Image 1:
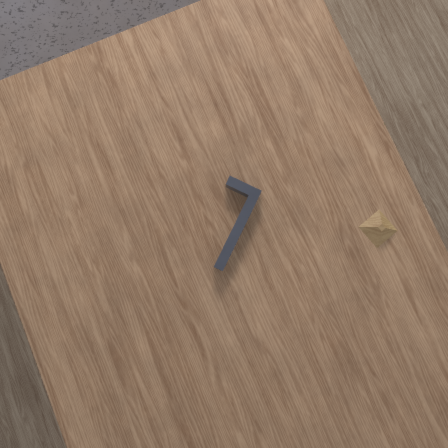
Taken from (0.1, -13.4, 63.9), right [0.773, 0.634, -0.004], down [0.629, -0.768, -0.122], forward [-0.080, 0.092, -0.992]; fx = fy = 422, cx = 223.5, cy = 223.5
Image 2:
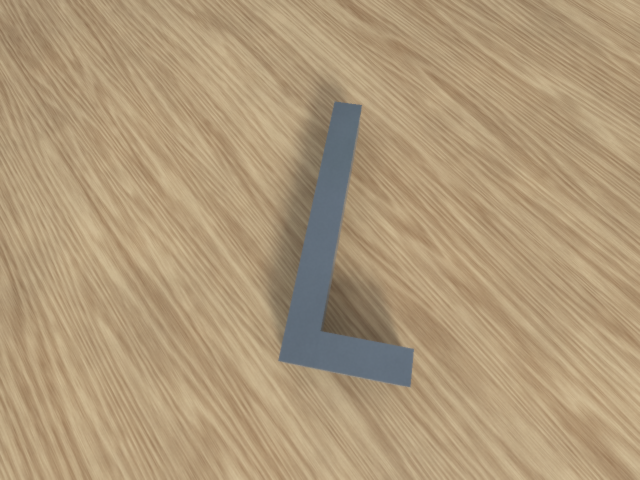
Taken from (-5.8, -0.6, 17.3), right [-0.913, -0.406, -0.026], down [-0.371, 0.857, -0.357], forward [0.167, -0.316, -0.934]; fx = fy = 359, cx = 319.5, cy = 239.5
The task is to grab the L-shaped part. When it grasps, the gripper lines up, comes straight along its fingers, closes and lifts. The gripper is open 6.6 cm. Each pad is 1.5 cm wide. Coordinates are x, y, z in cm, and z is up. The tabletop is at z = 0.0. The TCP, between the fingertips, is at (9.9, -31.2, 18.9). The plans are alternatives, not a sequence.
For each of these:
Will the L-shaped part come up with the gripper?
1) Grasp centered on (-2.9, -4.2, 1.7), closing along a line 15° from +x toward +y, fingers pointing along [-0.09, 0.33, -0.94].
Yes.
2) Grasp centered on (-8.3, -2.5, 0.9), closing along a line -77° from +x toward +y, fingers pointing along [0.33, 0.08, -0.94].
Yes.
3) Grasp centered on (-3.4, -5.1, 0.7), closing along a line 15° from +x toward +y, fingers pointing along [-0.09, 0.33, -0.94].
Yes.
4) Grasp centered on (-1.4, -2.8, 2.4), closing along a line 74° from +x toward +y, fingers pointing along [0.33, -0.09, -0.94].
No.
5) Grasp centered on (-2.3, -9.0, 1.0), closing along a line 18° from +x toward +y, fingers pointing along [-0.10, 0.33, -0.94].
Yes.
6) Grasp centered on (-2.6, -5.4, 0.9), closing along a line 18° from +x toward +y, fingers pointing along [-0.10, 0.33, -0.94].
Yes.
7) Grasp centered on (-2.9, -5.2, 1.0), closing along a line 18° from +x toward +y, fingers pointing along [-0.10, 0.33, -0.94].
Yes.
